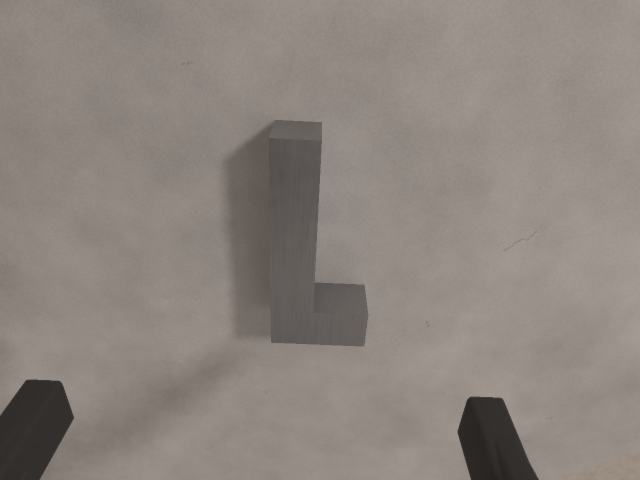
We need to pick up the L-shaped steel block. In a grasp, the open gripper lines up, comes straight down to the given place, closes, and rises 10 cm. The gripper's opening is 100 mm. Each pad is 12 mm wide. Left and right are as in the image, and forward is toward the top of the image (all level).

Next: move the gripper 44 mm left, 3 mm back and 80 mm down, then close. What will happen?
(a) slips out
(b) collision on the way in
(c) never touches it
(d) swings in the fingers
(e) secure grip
b

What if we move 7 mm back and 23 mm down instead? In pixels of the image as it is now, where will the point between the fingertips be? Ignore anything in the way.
[276, 362]

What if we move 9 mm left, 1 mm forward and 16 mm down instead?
[241, 358]
